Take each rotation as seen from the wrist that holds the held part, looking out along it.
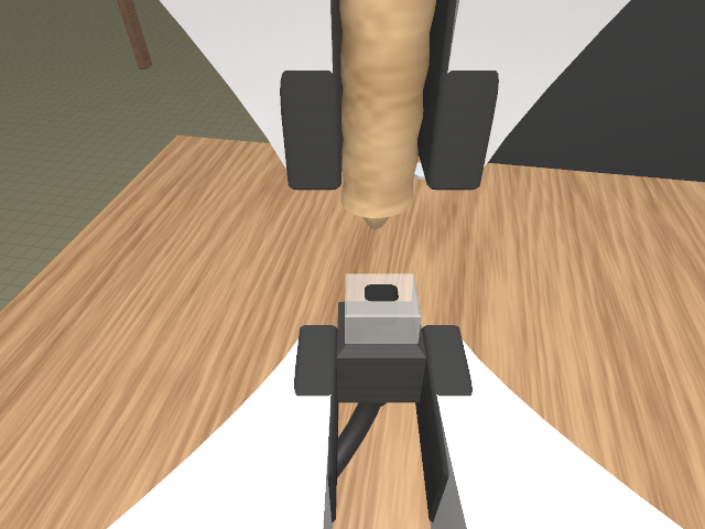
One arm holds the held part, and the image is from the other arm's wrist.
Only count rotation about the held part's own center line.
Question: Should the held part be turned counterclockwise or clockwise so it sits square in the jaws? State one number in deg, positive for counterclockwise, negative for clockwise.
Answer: -32
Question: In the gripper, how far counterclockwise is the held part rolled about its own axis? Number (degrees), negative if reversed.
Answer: 32
